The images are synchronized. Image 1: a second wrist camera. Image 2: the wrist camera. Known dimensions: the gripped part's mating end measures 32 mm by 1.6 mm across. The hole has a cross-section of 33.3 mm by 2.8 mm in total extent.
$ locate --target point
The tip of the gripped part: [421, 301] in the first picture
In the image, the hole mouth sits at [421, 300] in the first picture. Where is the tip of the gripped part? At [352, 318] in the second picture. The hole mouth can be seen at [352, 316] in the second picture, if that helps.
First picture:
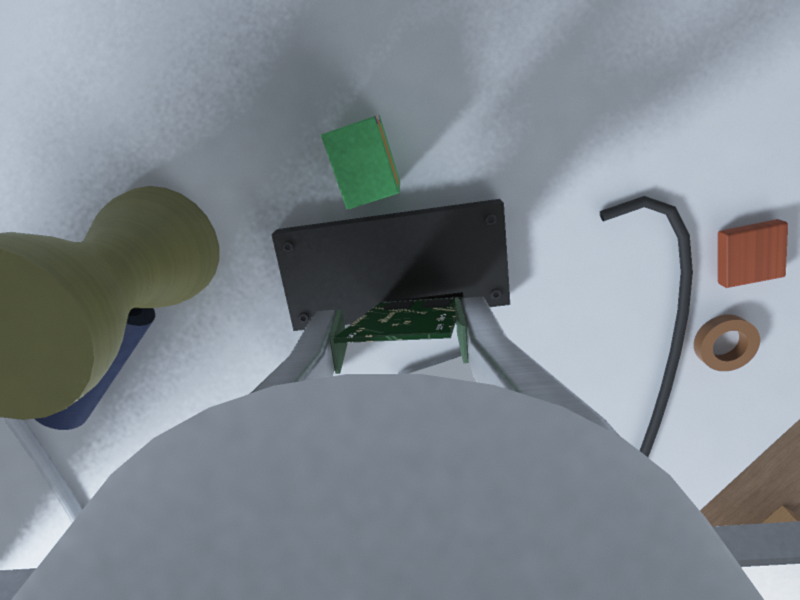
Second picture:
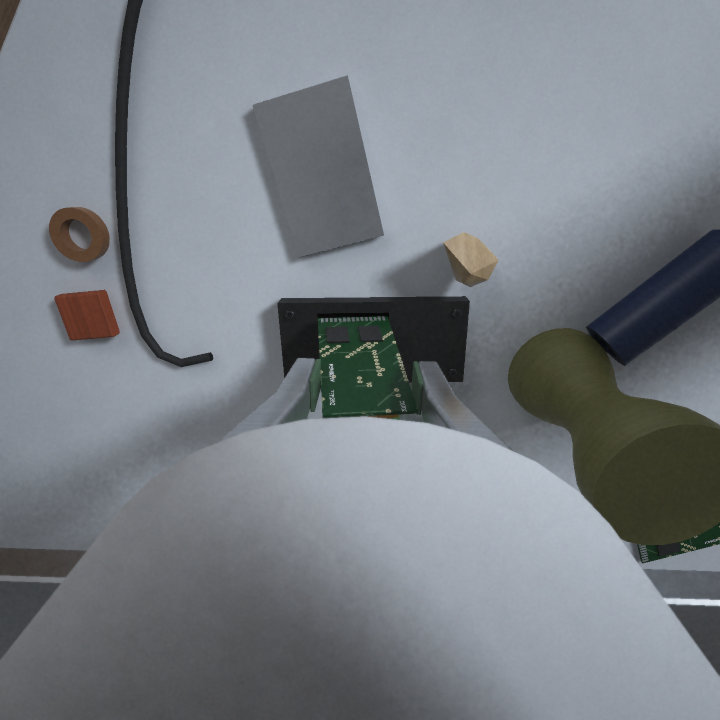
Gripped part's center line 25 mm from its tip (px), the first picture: [412, 312]
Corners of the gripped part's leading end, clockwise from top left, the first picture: [381, 301], [462, 297], [462, 301], [381, 305]
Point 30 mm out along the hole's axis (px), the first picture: [423, 331]
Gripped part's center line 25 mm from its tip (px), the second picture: [358, 348]
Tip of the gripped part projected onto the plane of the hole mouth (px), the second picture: [353, 317]
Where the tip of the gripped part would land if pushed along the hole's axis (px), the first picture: [421, 299]
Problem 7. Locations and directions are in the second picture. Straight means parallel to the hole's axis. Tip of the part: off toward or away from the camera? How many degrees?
Toward, 12°
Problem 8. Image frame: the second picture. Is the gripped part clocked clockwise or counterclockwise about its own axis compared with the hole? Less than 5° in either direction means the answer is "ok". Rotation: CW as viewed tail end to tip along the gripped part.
ok
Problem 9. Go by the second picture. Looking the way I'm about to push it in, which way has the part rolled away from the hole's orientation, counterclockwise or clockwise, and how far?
Clockwise, 2°.
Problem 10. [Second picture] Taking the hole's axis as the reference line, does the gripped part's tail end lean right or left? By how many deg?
9° right
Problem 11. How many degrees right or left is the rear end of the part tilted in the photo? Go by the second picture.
9° right.
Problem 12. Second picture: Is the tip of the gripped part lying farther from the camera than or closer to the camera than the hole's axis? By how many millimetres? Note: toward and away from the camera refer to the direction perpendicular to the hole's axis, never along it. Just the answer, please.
0.5 mm farther
